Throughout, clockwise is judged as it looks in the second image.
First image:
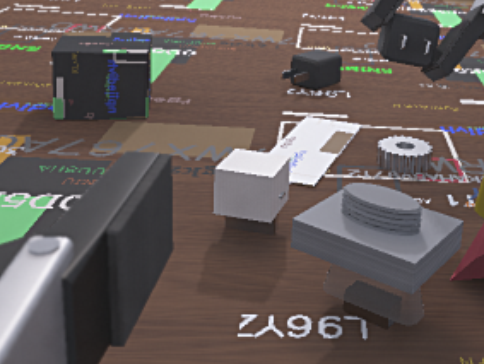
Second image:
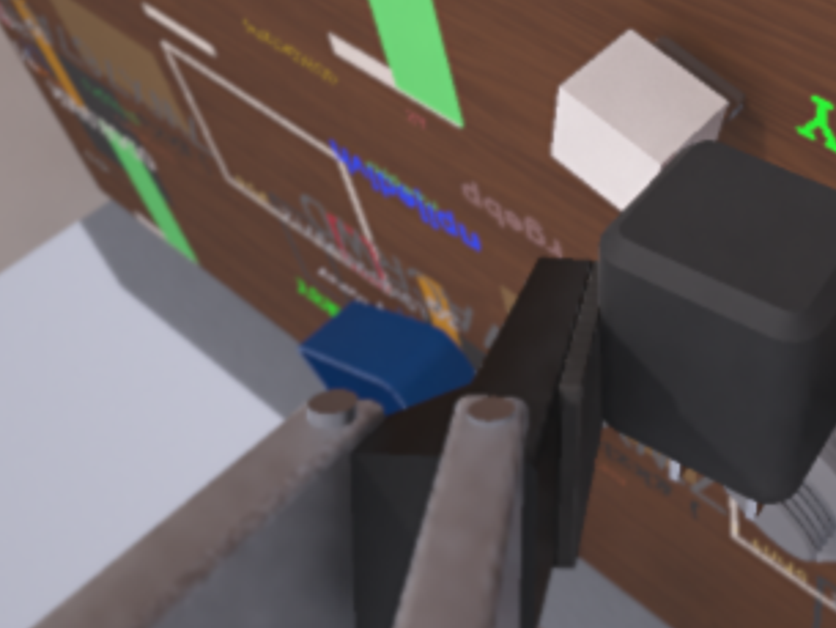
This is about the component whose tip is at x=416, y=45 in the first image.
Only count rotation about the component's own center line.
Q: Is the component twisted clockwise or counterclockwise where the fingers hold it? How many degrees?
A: 28° clockwise
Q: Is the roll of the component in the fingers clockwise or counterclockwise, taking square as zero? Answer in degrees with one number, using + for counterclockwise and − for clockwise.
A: -28
